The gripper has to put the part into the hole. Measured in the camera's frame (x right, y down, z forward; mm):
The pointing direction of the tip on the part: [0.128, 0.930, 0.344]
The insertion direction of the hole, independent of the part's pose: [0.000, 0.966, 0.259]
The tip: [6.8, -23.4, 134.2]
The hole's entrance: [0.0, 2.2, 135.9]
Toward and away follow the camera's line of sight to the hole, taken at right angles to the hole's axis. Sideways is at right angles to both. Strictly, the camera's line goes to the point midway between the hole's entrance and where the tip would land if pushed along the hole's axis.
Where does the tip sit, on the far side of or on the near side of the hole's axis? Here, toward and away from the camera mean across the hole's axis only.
Far side
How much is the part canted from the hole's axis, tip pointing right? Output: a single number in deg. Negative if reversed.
7
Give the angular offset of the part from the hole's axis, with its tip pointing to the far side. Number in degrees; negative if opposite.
5
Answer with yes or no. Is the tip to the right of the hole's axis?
Yes
